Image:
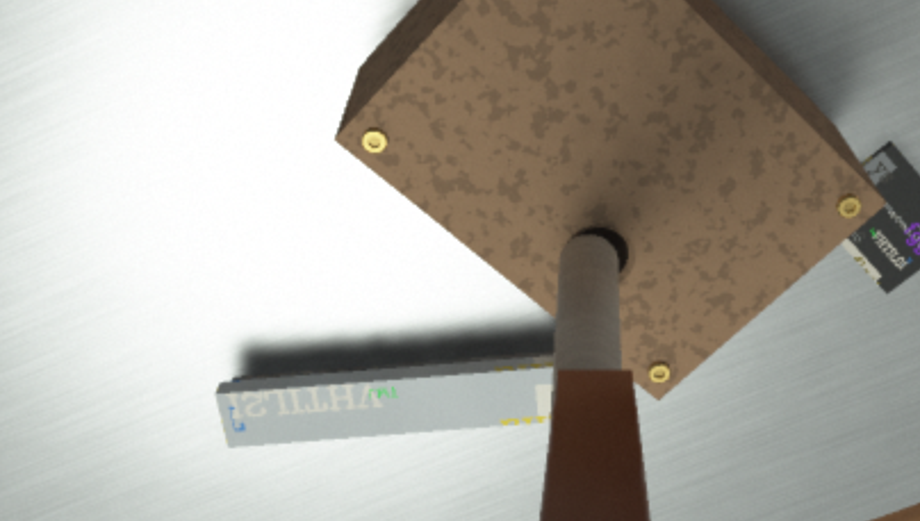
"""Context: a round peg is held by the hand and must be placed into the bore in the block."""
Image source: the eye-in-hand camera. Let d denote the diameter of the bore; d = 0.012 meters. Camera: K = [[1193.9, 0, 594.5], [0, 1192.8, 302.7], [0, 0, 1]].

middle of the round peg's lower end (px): [588, 261]
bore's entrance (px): [599, 257]
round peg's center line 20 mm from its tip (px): [588, 310]
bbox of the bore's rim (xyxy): [569, 230, 629, 283]
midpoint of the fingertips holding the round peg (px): [594, 436]
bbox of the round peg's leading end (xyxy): [559, 235, 617, 286]
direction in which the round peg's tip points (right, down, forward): [0.00, -0.49, 0.87]
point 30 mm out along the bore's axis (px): [610, 335]
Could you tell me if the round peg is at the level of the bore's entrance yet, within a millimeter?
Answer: yes
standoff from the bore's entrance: 1 mm
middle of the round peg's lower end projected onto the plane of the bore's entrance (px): [588, 260]
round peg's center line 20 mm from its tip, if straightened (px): [594, 311]
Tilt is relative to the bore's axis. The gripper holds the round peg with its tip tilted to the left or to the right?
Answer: The tip is tilted to the right.
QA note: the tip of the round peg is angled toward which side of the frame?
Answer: Right
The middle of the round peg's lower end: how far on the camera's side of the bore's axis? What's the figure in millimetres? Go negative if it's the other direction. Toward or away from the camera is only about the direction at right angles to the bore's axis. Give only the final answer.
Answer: 0
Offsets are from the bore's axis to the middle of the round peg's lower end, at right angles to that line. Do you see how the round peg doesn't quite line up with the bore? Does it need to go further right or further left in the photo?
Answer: It needs to go further right.
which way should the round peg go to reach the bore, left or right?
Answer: right
